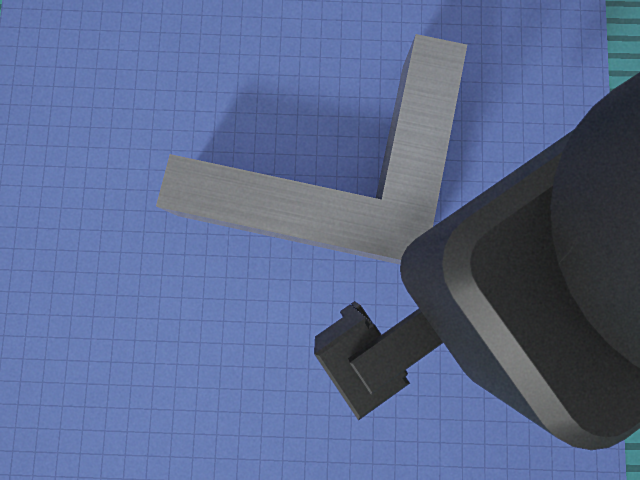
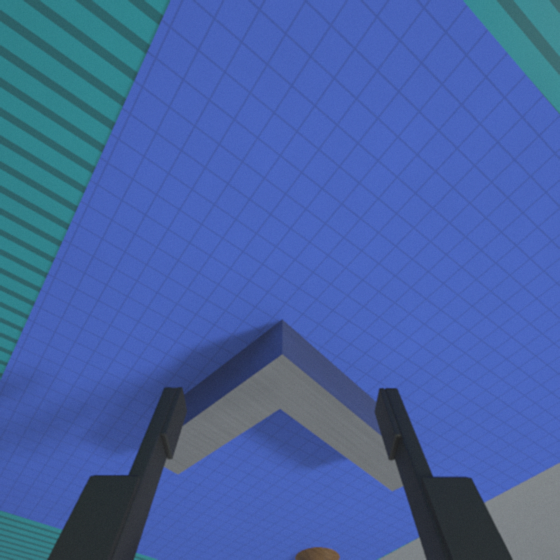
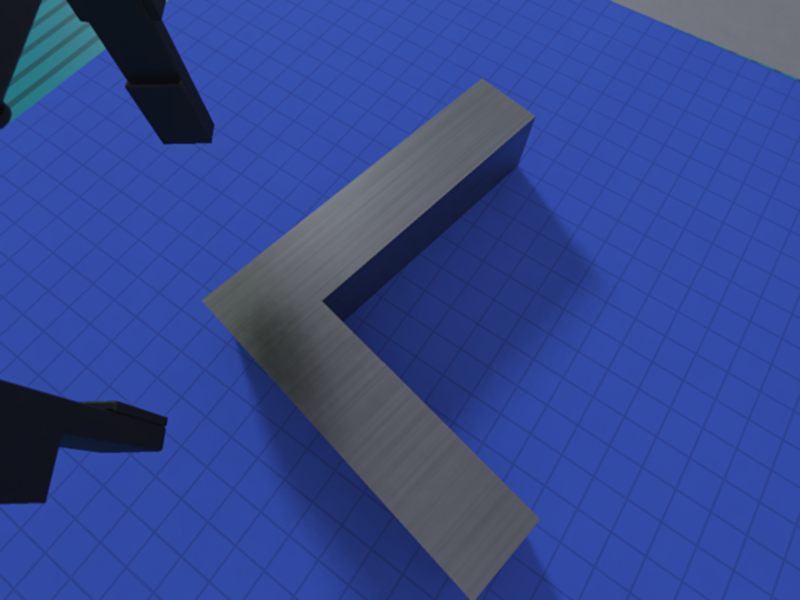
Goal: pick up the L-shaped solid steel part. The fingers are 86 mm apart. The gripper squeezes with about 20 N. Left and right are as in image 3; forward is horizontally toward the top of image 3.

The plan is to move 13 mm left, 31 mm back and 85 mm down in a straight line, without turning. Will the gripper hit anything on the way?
Yes.
